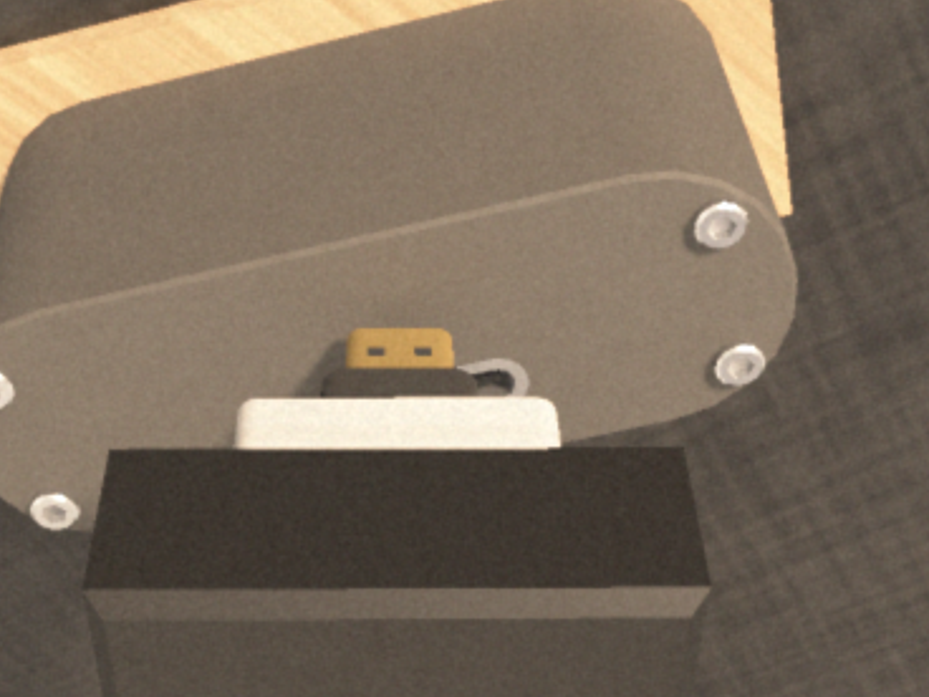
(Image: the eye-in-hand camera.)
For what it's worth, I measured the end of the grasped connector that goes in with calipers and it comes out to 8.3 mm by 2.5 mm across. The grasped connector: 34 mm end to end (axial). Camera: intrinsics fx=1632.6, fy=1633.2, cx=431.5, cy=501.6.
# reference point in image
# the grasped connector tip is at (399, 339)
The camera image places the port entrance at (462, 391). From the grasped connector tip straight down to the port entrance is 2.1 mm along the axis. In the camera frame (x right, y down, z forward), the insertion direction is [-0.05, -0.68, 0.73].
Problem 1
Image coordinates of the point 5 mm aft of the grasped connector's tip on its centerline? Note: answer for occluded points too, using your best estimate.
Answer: (399, 378)

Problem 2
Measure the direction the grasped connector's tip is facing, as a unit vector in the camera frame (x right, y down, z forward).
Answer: [-0.01, -0.67, 0.74]

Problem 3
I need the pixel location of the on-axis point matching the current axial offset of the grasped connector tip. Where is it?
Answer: (464, 407)

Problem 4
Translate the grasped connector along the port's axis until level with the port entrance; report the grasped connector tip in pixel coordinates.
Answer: (398, 323)

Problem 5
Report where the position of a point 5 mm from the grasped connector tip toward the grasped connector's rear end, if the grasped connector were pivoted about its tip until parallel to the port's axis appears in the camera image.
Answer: (401, 378)

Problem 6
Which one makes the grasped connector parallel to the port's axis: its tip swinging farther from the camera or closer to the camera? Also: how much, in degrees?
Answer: 0 deg

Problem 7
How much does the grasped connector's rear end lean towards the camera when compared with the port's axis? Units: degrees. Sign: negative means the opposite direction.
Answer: 0

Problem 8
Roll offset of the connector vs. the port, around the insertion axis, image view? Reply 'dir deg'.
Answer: cw 14

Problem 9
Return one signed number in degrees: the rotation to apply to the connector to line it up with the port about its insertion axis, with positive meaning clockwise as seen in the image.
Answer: -14

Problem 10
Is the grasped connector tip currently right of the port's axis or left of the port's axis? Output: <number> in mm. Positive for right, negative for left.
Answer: -5

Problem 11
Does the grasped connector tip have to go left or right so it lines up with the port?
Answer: right

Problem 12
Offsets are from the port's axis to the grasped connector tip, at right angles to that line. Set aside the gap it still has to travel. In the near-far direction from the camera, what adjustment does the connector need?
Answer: Move it farther from the camera.
